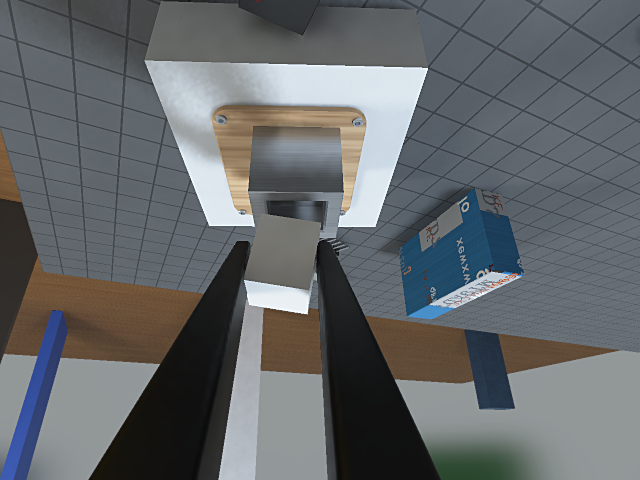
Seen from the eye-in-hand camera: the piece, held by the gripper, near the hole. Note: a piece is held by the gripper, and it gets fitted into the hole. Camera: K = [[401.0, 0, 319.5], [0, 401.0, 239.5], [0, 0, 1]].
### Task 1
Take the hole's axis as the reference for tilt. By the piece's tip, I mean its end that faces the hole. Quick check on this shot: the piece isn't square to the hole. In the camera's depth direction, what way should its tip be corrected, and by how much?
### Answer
Toward the camera, 3°

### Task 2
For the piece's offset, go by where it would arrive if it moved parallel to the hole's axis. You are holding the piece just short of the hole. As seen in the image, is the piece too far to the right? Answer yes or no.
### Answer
No

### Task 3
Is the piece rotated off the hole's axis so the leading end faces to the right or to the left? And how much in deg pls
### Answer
right, 10°

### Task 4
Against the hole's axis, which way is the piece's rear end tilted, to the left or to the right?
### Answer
left

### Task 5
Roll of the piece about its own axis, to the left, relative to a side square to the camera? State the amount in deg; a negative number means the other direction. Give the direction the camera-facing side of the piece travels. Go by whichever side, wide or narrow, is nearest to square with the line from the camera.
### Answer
7
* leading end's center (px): x=291, y=234
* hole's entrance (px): x=296, y=217
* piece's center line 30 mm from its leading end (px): x=279, y=287
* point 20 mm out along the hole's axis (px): x=296, y=251
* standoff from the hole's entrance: 9.8 mm
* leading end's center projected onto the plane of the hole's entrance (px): x=291, y=217
